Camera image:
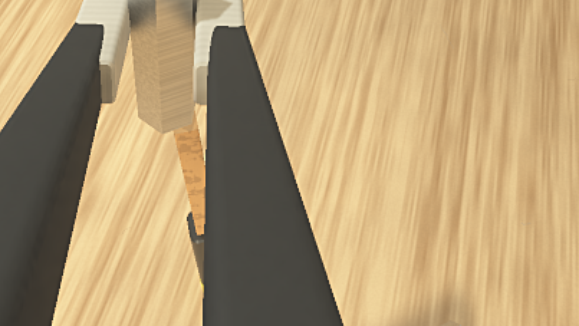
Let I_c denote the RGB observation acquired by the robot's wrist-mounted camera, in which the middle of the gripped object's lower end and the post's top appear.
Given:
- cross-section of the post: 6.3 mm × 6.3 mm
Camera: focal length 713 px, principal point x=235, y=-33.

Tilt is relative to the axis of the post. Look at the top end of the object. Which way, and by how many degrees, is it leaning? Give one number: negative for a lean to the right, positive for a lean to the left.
-6°
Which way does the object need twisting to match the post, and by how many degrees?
Clockwise, 12°
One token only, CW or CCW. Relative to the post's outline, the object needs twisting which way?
CW
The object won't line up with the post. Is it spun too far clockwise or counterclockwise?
It's spun 12° too far counterclockwise.
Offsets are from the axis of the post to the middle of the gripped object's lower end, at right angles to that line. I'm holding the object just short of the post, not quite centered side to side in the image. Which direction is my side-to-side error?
Leftward.
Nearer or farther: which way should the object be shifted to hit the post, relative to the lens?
Farther
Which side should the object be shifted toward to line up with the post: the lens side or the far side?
the far side
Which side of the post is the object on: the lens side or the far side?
the lens side
